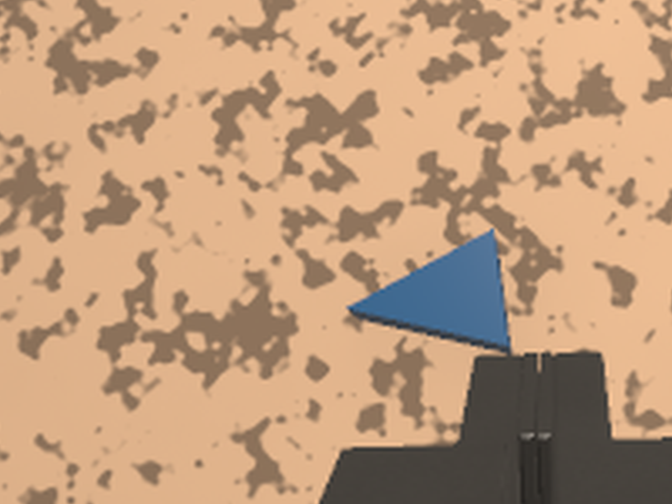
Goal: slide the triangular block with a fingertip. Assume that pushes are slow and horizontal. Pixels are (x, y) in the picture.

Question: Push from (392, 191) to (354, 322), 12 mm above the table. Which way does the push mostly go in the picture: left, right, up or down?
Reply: down

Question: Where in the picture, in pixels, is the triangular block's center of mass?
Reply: (452, 299)

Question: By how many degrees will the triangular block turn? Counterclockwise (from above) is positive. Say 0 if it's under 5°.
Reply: 33
